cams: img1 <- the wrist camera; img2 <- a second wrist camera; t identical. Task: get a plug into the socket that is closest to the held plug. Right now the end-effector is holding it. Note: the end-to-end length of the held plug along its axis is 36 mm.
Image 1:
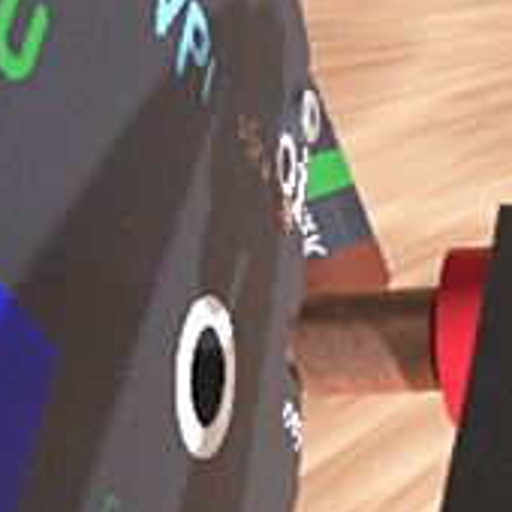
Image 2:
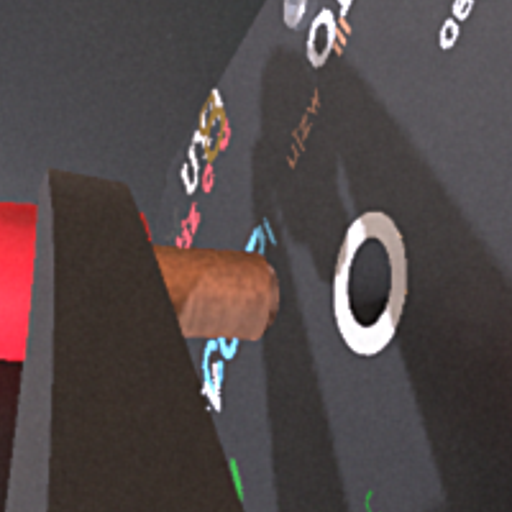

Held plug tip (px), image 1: (298, 345)
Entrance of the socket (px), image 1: (207, 376)
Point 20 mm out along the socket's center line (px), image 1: (428, 371)
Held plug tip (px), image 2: (267, 296)
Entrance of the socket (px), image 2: (368, 282)
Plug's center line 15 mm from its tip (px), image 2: (124, 287)
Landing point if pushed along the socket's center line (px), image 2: (350, 306)
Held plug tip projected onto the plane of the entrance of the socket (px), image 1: (194, 348)
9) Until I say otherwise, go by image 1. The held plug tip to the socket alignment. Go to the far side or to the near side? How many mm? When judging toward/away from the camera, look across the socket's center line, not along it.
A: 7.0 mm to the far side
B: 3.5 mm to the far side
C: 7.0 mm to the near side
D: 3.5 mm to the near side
B
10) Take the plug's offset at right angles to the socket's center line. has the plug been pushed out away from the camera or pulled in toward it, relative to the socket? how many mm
pulled in toward the camera, 3.5 mm
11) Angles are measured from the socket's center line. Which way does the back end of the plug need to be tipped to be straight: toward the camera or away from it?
The back end needs to be tipped away from the camera.
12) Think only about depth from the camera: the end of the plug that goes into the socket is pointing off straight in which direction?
Away from the camera
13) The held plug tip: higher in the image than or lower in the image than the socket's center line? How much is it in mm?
2.5 mm higher
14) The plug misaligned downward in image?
No
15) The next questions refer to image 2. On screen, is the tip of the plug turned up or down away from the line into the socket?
up
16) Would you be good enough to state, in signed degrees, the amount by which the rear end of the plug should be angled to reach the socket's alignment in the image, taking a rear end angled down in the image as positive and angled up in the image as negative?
-3°
